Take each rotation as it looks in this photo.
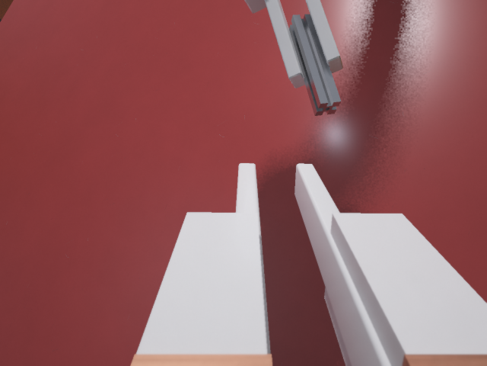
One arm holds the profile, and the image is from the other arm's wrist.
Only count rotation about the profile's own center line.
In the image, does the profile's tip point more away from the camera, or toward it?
Toward
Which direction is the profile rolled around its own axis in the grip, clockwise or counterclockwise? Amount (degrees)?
Clockwise, 29 deg
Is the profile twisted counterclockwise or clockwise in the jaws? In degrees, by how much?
Clockwise, 29 deg
